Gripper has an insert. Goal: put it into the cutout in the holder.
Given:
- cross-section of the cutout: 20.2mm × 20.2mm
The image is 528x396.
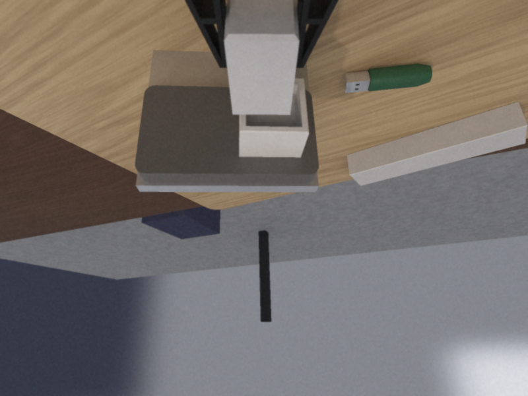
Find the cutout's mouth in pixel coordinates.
(273, 103)
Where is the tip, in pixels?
(261, 94)
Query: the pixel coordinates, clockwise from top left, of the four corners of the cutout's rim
(245, 80), (298, 82), (302, 127), (245, 126)
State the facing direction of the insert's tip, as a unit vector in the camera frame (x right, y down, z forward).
[-0.01, 0.43, 0.91]
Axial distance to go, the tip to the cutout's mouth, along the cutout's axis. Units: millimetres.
3.7 mm
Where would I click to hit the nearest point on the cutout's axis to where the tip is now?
(274, 96)
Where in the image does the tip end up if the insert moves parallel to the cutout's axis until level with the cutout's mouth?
(260, 101)
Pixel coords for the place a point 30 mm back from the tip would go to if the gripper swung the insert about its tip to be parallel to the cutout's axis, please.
(268, 21)
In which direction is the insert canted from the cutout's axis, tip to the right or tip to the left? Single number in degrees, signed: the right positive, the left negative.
4
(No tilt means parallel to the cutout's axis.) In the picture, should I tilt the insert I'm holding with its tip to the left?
Yes
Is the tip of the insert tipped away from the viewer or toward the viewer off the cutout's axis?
toward
